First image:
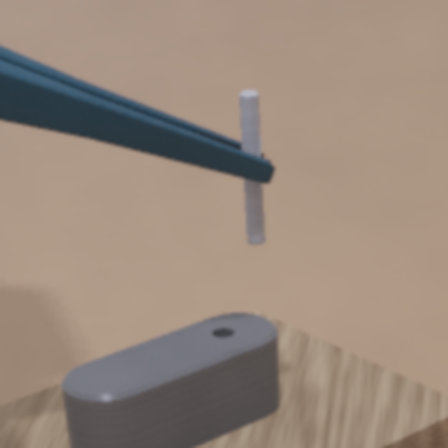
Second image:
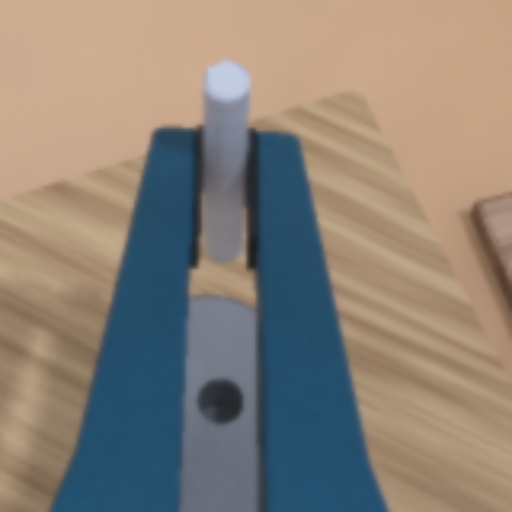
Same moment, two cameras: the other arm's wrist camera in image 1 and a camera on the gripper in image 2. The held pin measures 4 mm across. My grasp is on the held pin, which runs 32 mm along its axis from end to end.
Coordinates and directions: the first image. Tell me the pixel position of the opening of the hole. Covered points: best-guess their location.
[223, 332]

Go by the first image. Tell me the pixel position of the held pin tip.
[256, 242]

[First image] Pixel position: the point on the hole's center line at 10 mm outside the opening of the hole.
[221, 290]

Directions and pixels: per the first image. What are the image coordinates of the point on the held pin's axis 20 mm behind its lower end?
[251, 149]

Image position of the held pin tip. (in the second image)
[223, 246]

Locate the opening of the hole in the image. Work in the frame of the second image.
[220, 401]

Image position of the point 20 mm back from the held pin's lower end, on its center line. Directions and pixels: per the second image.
[225, 147]

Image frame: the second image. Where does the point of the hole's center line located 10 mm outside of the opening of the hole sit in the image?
[225, 365]

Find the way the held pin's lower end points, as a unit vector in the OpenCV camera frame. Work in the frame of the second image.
[-0.01, 0.60, 0.80]

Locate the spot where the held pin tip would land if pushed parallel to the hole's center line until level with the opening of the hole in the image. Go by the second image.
[215, 324]

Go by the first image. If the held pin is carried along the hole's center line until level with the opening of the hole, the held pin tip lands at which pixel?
[259, 325]

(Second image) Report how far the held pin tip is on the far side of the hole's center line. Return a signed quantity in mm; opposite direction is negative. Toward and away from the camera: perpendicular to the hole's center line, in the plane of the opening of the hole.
9

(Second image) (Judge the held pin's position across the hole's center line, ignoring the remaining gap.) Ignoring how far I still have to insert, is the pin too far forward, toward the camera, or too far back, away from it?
It's too far back.

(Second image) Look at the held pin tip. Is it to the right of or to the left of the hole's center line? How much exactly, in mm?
2 mm left
